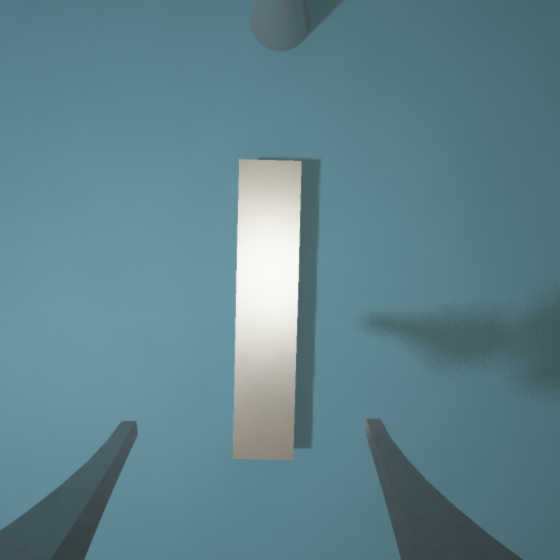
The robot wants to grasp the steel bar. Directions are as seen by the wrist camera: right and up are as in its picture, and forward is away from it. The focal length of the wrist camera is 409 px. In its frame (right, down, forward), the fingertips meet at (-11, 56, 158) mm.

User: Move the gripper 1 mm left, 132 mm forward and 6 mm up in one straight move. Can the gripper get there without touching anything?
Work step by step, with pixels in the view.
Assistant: Path of the gripper's tip: (251, 425) to (262, 351)
Height above the table: 138 mm to 6 mm
Nothing is in the way.
Answer: Yes
